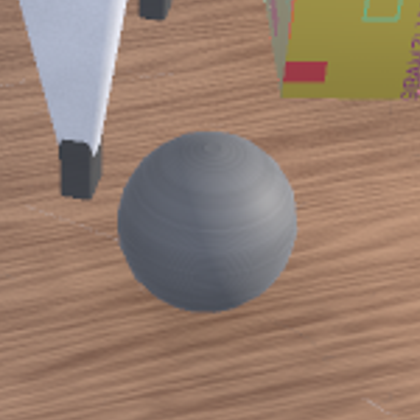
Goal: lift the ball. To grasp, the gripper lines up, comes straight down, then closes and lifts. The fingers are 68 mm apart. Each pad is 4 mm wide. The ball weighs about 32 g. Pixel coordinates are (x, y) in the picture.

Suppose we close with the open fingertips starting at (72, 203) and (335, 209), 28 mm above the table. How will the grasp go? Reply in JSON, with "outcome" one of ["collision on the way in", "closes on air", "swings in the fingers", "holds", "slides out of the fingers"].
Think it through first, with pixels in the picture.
Way in: clear.
The fingers overlap it by 18 mm from their tips.
Width at the pads: 44 mm
Once gripped, the pads press on it about 10° from head-on.
Weight: about 32 g
Center of mass: (206, 222), 1 mm horizontally from the middle of where it's gripped
The pads can hold that.
Answer: {"outcome": "holds"}
